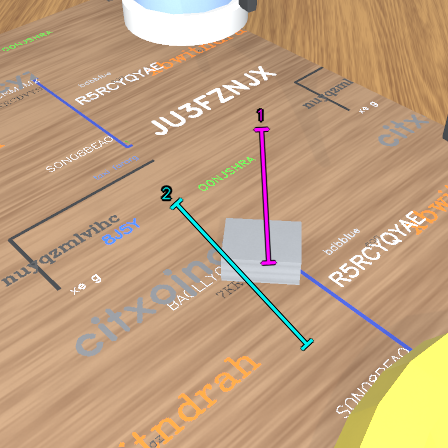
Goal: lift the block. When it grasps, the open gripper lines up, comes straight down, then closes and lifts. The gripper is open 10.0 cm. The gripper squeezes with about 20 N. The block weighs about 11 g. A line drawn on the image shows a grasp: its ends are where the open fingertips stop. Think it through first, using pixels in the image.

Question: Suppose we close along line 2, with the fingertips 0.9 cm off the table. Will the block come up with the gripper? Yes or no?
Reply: Open fingertips: (176, 203) and (307, 344)
Way in: clear.
The fingers overlap it by 0.5 cm from their tips.
They meet a corner or a slope.
That's too steep for friction to hold.
Answer: No
